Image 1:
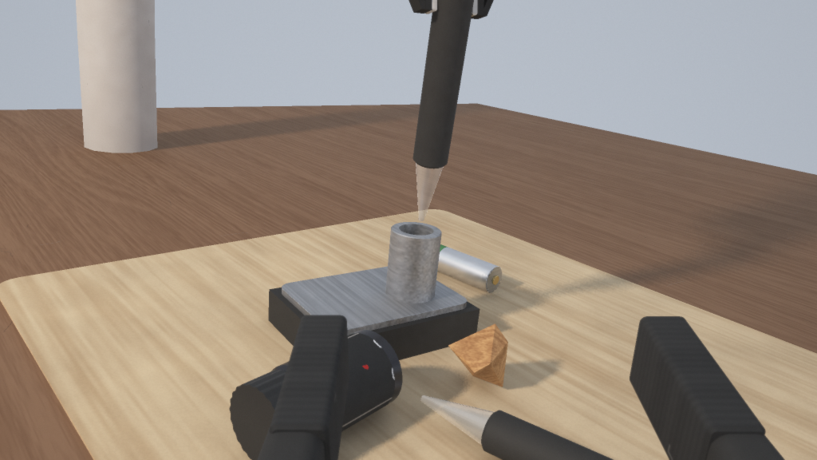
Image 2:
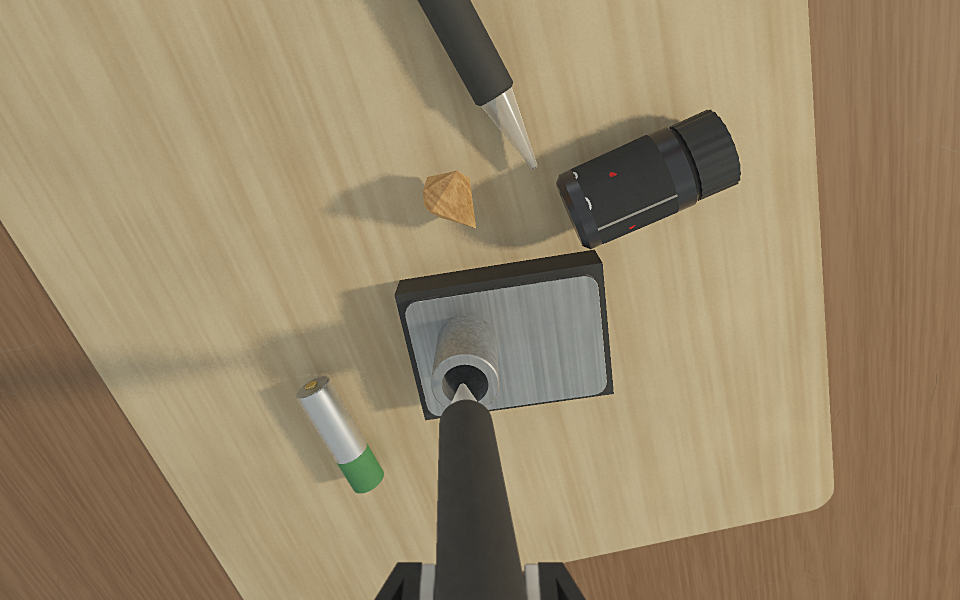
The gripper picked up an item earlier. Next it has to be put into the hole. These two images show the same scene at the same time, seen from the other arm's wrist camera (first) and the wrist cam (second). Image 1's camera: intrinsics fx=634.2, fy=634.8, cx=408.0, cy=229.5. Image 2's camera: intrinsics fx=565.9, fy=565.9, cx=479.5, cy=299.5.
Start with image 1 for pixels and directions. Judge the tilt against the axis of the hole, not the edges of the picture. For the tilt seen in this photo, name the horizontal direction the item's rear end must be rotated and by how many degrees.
Left, 2°

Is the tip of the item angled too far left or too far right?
Too far left

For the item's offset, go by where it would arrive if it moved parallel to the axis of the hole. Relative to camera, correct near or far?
Far

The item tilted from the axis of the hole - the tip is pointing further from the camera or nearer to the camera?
Further
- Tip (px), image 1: [421, 219]
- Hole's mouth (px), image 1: [416, 229]
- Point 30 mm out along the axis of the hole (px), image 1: [423, 158]
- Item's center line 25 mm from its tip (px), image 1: [429, 164]
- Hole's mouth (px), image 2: [465, 385]
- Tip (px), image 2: [462, 387]
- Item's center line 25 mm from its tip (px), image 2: [465, 421]
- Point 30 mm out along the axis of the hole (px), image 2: [462, 446]
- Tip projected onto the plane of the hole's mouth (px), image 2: [463, 378]
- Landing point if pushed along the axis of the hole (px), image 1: [420, 231]
